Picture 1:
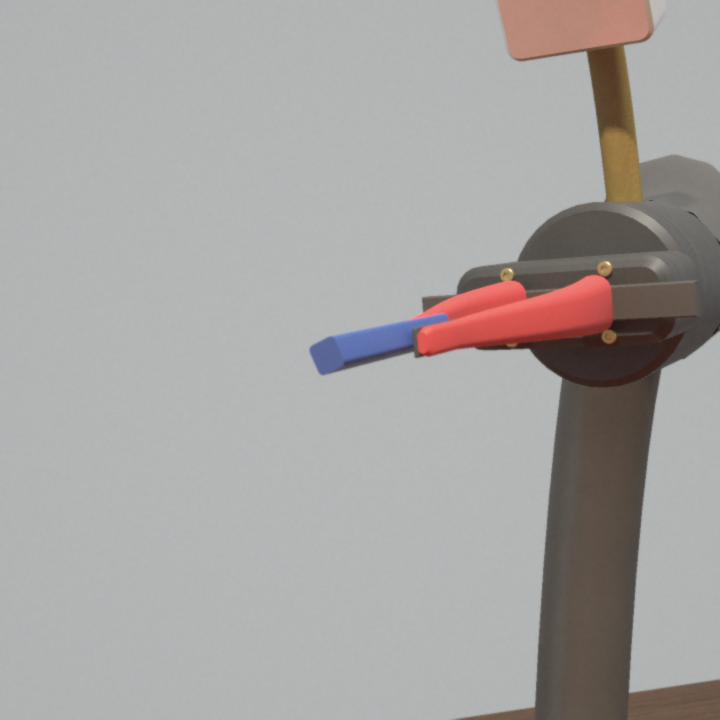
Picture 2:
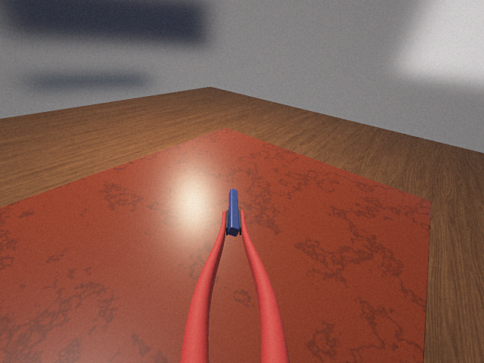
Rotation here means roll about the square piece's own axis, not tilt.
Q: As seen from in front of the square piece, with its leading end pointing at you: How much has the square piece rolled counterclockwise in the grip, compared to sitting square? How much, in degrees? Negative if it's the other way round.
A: +21.8

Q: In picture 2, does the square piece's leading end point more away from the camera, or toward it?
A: Away

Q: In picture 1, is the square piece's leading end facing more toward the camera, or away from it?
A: Toward
